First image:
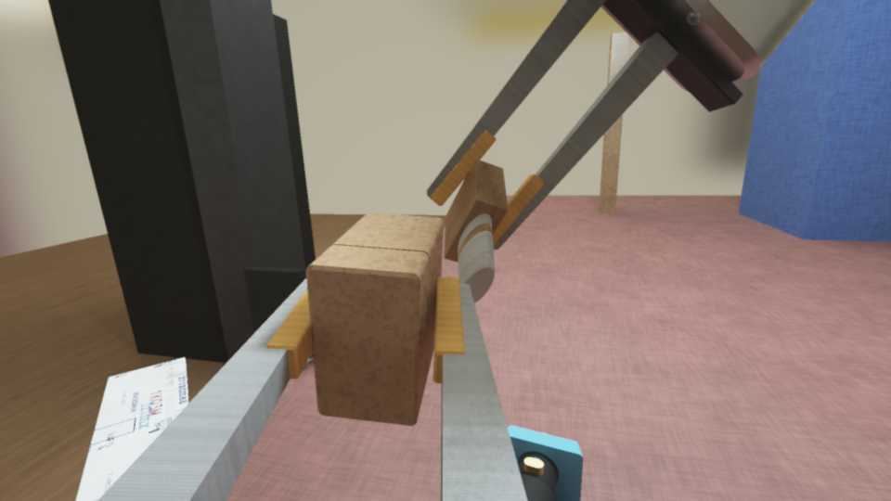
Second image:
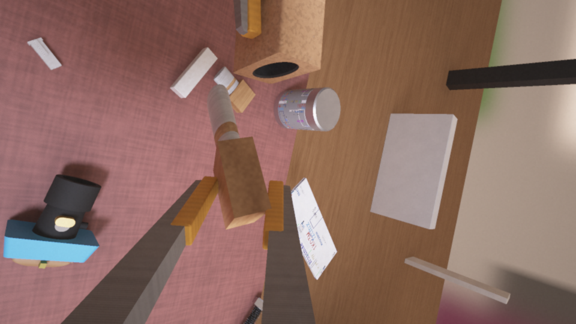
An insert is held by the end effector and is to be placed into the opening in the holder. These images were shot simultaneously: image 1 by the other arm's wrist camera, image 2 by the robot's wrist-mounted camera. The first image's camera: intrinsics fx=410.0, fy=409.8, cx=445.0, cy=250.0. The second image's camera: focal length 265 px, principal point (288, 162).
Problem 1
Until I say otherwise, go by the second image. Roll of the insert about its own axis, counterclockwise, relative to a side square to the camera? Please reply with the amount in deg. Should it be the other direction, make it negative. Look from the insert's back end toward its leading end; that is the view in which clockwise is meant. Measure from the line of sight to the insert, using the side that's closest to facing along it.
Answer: -10
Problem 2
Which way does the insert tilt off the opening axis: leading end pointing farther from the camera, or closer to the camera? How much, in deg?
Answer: 19° farther
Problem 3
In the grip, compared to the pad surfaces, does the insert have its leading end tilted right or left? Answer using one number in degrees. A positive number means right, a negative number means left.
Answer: -19
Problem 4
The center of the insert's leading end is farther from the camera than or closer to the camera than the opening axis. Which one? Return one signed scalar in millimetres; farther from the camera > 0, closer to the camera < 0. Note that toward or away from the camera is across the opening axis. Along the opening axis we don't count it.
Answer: -2
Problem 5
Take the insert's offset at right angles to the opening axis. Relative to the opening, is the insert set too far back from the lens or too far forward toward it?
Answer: Too far forward toward the lens, 2 mm.
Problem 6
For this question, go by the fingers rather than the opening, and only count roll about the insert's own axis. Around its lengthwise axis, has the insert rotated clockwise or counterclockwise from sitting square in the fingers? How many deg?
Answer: 14° clockwise
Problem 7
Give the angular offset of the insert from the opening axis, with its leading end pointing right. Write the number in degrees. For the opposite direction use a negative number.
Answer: -17
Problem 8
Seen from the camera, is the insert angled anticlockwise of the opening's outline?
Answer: Yes
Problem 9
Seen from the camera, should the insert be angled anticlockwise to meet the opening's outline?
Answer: No
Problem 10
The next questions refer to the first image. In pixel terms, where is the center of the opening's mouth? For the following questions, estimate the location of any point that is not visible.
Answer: (403, 275)
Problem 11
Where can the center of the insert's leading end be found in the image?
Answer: (475, 288)
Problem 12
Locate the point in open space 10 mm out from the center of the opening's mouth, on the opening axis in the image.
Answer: (409, 262)
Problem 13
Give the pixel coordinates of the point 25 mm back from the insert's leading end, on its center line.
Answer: (474, 236)
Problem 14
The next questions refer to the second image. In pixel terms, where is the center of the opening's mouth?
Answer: (274, 70)
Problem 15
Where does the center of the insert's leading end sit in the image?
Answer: (217, 99)
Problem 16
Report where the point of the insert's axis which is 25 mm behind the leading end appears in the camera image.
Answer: (230, 155)
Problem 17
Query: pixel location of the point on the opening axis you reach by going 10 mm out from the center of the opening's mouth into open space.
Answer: (272, 93)
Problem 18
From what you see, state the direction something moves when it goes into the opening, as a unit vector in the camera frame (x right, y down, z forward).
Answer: [0.07, -1.00, -0.01]
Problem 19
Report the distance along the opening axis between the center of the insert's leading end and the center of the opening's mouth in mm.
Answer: 16 mm
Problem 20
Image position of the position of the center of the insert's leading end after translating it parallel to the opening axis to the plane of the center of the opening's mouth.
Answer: (220, 62)
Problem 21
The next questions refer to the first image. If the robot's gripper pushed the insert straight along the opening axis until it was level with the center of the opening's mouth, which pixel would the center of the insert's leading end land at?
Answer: (473, 310)
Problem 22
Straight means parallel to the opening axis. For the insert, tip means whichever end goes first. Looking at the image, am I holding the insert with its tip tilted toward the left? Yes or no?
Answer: No
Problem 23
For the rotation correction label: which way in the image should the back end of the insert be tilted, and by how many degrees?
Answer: Right, 10°
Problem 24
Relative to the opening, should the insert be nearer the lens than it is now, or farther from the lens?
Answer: Nearer
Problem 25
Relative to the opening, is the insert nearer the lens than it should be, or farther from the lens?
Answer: Farther
